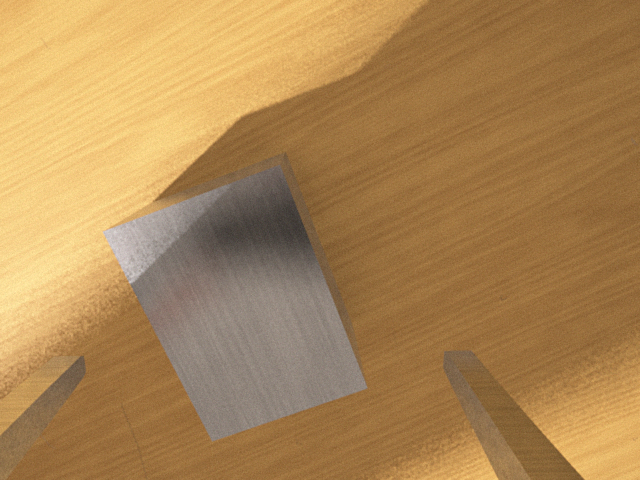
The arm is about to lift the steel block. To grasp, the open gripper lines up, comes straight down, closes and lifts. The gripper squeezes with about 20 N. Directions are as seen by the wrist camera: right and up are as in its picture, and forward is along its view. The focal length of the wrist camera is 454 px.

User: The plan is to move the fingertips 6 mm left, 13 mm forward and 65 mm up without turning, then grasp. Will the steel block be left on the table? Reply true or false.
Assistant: true

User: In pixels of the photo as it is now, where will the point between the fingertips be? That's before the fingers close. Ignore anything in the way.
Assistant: (251, 126)

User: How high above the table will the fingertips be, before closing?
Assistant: 18 mm

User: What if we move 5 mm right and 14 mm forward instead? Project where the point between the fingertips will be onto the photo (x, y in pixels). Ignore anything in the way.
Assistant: (290, 348)
